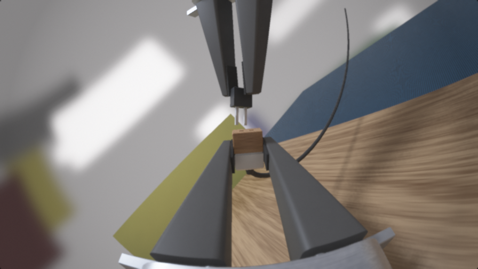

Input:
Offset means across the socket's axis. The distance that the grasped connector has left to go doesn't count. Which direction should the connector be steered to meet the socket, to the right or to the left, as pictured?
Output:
It should be steered to the right.
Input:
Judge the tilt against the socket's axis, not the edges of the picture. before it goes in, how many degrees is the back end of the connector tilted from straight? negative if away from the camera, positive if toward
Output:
-14°
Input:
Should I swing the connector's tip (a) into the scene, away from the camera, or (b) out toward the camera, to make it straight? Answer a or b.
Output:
a
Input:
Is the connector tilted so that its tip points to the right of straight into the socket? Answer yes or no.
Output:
no
